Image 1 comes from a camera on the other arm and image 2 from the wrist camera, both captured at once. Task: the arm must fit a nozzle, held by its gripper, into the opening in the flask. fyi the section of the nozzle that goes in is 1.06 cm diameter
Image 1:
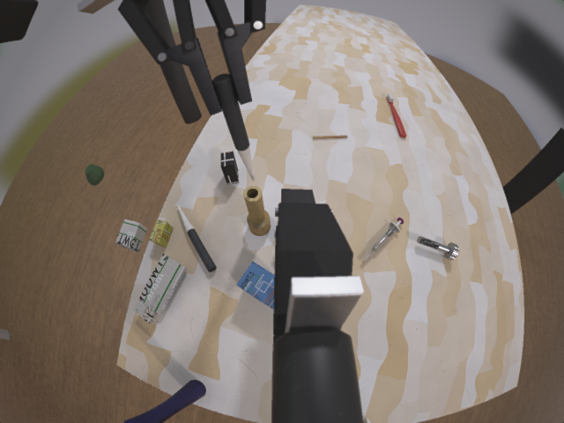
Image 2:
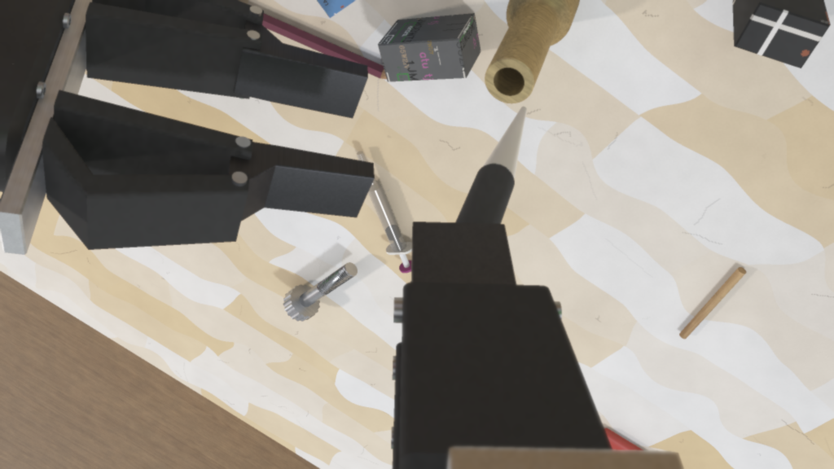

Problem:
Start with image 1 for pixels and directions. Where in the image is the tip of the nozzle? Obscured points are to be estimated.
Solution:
(253, 180)
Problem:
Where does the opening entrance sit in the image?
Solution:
(252, 193)
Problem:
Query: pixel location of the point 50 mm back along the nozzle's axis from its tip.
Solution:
(241, 142)
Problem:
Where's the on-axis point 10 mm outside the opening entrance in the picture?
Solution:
(251, 187)
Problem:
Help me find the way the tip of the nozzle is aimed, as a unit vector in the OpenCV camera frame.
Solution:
[0.08, 0.45, 0.89]
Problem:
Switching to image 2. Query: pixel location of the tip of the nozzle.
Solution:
(523, 109)
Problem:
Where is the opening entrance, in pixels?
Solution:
(508, 81)
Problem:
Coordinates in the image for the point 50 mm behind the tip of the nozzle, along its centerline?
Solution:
(493, 185)
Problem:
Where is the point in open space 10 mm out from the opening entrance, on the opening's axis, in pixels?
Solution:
(502, 95)
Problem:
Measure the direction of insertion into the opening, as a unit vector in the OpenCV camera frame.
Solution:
[0.31, -0.64, 0.71]
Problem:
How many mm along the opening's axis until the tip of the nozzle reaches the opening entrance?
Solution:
8.9 mm
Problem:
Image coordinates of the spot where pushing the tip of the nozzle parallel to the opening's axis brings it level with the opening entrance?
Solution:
(528, 96)
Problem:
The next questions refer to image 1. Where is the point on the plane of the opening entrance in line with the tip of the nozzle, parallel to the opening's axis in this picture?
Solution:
(254, 185)
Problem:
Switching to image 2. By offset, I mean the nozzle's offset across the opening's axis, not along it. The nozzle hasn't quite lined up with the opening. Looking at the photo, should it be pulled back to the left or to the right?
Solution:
It should be pulled back to the left.
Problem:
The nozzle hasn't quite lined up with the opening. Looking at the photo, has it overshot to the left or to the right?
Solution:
It has overshot to the right.
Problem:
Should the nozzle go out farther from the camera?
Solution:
No
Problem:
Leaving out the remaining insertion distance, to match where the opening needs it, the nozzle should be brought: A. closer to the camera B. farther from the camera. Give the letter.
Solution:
A
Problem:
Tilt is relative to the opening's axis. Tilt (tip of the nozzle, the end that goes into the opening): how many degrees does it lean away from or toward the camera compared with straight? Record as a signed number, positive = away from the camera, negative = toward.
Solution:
4.5°
